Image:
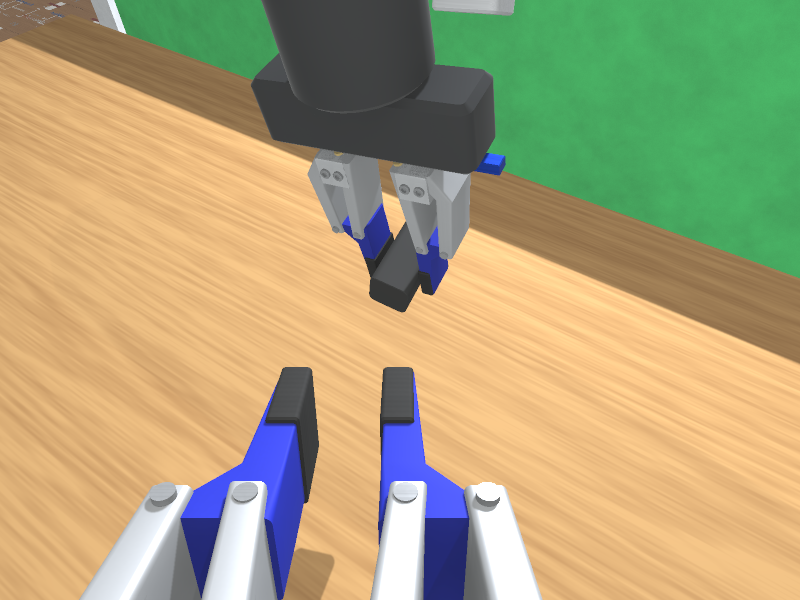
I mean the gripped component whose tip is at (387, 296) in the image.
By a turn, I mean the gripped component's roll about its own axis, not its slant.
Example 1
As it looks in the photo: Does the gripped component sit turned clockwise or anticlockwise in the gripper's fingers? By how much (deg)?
clockwise, 17°
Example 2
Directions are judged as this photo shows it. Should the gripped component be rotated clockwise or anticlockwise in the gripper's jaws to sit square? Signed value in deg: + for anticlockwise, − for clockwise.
17
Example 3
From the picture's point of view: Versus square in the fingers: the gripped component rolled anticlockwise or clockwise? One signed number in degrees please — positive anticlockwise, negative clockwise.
-17
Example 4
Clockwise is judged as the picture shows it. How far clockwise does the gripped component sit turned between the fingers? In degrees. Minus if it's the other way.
17
